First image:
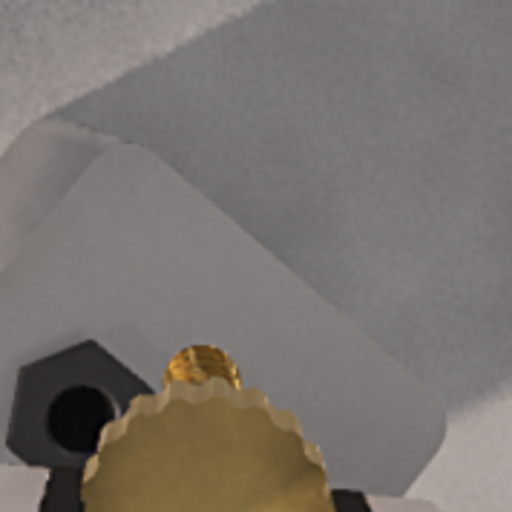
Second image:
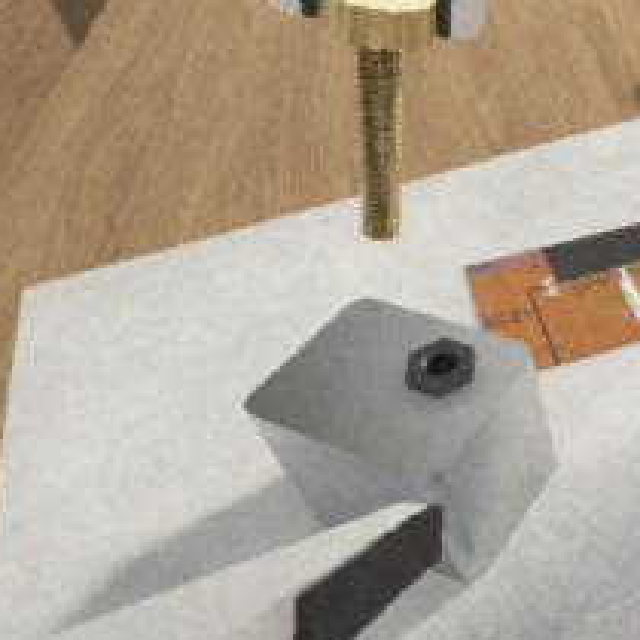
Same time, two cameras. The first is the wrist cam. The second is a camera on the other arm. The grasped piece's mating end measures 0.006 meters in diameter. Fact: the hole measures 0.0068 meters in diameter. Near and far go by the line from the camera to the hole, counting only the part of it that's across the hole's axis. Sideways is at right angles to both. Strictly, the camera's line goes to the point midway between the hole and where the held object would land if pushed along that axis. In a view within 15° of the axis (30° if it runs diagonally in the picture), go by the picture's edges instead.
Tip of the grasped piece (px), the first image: (201, 381)
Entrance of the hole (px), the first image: (83, 420)
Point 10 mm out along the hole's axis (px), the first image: (106, 446)
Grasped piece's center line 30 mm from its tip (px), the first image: (205, 491)
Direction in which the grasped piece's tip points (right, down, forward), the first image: [0.04, -0.06, 1.00]
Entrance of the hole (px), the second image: (440, 363)
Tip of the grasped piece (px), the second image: (381, 231)
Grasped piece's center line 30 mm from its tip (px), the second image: (378, 40)
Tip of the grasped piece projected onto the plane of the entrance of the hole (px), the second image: (445, 408)
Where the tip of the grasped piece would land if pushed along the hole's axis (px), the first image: (83, 289)
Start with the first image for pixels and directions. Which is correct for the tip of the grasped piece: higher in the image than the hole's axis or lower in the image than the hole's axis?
Higher
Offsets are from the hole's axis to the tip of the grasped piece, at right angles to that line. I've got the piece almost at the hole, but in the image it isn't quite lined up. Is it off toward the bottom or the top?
top
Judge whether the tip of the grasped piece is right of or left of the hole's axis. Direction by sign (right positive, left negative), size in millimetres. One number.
0.0
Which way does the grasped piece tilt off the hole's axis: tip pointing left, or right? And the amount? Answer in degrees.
Right, 16°
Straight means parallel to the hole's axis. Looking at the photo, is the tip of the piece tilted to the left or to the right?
To the right.
